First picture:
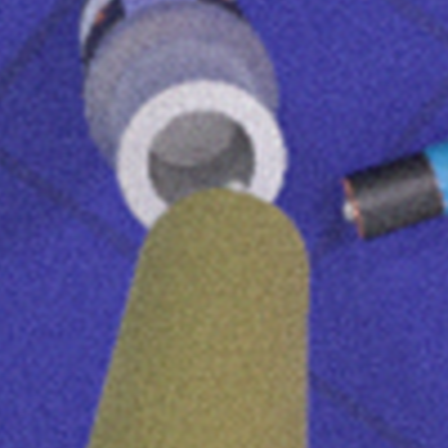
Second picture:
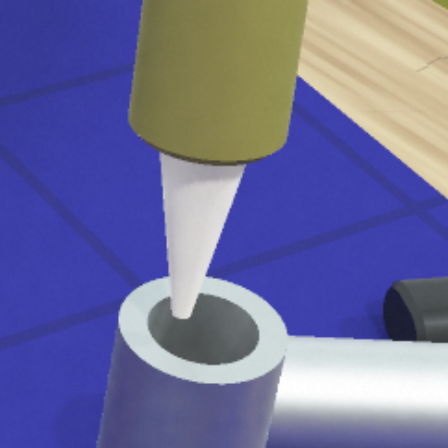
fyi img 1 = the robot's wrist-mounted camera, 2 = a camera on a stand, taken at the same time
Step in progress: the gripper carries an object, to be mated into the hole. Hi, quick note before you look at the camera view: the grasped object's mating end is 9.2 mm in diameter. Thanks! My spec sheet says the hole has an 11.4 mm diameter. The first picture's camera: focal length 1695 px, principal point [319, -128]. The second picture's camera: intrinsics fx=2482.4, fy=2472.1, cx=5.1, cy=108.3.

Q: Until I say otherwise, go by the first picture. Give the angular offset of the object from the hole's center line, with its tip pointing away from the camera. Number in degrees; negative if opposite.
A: -1

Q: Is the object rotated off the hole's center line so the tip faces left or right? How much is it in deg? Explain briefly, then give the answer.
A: Tip at [234, 189]
50 mm back along its center line: [201, 429]
If it were straight, that would be at [304, 383]
The difference has a component of 113.3 px left
At about 13.92 px/mm, that's 113.3 / 13.92 = 8.1 mm
Its tail end leans asin(8.1 / 50) = 9° that way, so its tip points right
Answer: 9 degrees right

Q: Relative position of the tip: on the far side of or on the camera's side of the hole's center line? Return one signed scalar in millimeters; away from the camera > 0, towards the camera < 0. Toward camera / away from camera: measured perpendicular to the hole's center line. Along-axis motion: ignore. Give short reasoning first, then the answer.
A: The first picture: tip at [234, 189], hole at [201, 163]
The second picture: tip at [181, 314], hole at [203, 328]
Let g be the gap along the axis, d the offset away from the first picture's camera, and s the offset to the right in the first picture
s ≈ 2.3 mm
In the first picture it looks 3.6 mm out along the axis: 0.28 g + 0.96 d - 0.02 s = 3.6
In the second picture it looks 0.9 mm out along the axis: 0.79 g - 0.1 d - 0.61 s = 0.9
Solving: g = 3.3 mm, d = 2.8 mm
Answer: +2.8
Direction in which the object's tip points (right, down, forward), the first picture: [0.00, -0.16, 0.99]
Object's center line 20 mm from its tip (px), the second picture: [206, 132]
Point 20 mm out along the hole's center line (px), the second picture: [234, 167]
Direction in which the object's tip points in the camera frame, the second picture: [-0.09, 0.90, 0.42]
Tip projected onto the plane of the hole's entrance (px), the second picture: [176, 340]
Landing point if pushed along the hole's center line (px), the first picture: [231, 180]

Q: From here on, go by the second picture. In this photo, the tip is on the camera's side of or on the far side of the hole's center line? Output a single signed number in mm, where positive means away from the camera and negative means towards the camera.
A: -2.7

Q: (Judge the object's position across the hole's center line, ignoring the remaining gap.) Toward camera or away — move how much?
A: 2.7 mm away from the camera.
